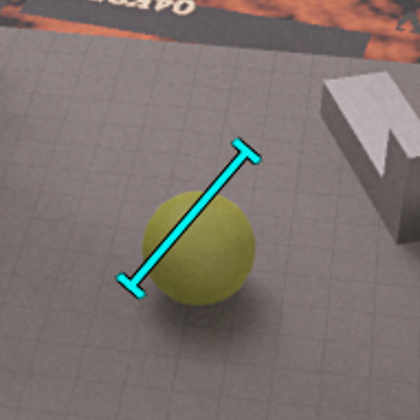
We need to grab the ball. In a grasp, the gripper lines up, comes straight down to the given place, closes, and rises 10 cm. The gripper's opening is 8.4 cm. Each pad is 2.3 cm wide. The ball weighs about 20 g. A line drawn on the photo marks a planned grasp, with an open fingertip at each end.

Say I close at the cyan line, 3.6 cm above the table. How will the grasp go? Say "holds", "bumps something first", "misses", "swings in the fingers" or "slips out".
slips out
